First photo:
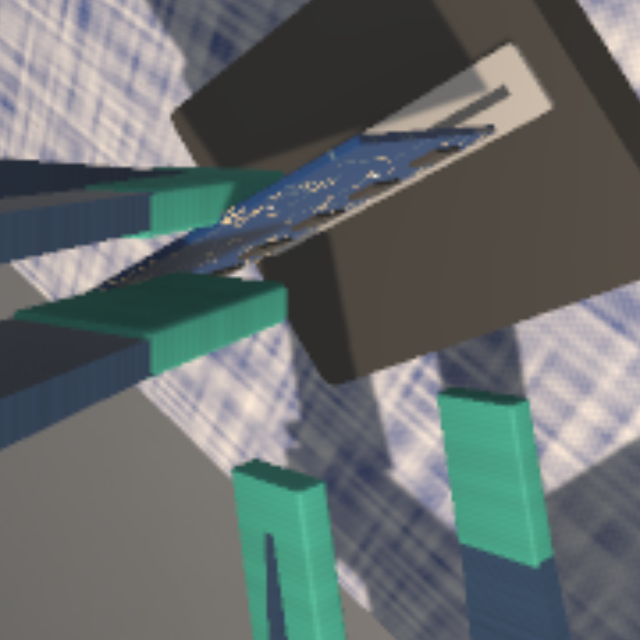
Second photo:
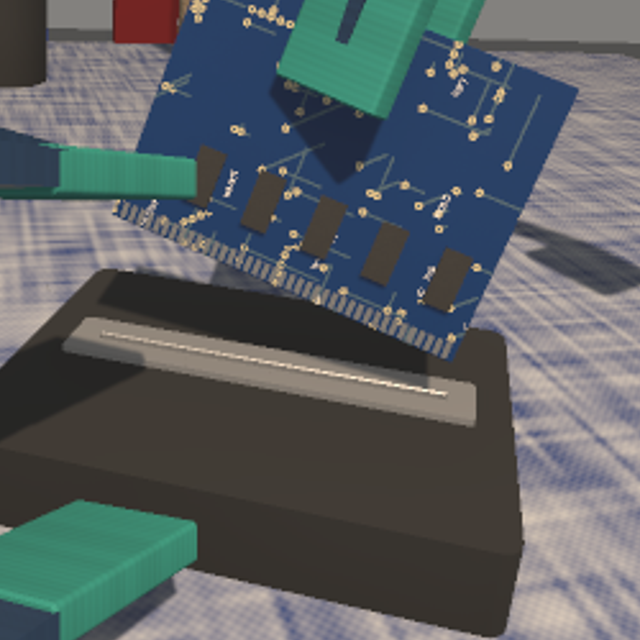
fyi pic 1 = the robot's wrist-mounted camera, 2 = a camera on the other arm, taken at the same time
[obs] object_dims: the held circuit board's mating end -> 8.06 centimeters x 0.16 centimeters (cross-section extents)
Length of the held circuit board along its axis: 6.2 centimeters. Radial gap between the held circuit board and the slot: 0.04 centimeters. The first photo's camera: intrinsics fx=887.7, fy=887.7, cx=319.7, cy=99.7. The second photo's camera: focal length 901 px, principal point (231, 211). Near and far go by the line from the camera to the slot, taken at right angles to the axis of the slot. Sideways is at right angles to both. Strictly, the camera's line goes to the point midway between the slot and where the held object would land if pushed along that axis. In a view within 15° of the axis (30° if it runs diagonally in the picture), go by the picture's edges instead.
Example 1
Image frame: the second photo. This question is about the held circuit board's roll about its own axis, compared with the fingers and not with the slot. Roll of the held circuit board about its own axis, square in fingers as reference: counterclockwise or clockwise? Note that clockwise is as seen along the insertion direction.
Counterclockwise
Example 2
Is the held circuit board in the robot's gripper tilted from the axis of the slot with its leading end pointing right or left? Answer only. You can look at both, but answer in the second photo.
Left
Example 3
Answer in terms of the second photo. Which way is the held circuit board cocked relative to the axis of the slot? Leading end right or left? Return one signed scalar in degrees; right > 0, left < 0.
-17
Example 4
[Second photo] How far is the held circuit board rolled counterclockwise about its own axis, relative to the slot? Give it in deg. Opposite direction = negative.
0
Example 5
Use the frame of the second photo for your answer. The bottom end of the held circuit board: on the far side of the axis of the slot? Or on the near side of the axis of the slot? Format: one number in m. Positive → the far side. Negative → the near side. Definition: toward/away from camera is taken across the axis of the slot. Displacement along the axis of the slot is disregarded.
-0.005
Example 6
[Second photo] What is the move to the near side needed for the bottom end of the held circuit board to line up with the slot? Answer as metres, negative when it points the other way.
-0.005
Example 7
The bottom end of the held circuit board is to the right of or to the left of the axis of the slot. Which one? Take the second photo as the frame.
Right
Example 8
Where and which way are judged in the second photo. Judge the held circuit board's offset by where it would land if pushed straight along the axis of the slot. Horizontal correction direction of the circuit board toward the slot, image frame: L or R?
L
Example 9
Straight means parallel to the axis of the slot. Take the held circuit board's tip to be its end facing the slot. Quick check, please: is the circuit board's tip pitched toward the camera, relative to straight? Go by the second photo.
Yes
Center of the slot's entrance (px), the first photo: (374, 164)
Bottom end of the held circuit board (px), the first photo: (336, 214)
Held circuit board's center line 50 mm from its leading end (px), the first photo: (199, 246)
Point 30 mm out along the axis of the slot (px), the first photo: (299, 213)
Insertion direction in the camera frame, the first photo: [0.58, -0.29, 0.76]
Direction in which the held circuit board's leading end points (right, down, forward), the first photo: [0.48, 0.00, 0.88]
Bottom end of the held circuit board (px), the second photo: (277, 286)
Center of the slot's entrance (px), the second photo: (266, 364)
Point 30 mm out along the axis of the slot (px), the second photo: (276, 244)
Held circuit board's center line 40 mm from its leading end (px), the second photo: (348, 115)
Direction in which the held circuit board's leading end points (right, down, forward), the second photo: [-0.36, 0.91, 0.20]
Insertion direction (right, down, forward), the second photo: [-0.07, 0.94, 0.34]
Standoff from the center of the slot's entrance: 0.022 m
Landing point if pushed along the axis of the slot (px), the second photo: (269, 374)
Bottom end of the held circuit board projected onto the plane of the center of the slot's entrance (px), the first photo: (389, 177)
